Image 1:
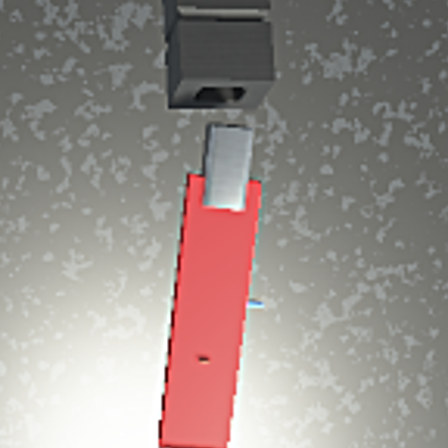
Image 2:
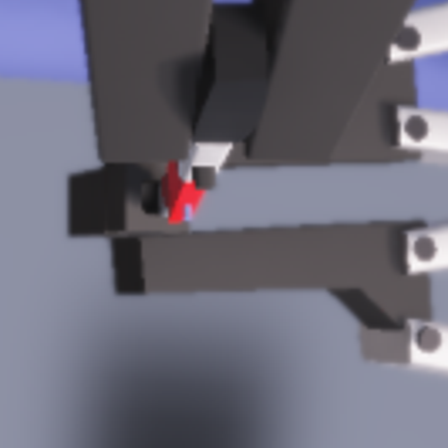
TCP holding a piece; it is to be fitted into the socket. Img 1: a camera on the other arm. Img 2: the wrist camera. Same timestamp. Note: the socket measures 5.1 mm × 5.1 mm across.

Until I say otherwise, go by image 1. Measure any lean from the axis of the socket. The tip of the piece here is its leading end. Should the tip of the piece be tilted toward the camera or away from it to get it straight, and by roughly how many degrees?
Away from the camera, 20.8°

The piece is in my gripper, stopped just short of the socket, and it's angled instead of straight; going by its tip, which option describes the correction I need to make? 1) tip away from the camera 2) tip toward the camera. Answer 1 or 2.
1

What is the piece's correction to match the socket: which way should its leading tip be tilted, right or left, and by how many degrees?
Left, 9.7 degrees

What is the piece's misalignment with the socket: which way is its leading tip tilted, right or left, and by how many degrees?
Right, 9.7 degrees

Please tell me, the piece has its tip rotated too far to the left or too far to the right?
Too far to the right.

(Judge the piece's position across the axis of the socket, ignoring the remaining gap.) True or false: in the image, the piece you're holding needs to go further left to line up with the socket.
True

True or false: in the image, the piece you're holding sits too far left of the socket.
False

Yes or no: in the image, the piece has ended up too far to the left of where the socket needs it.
No
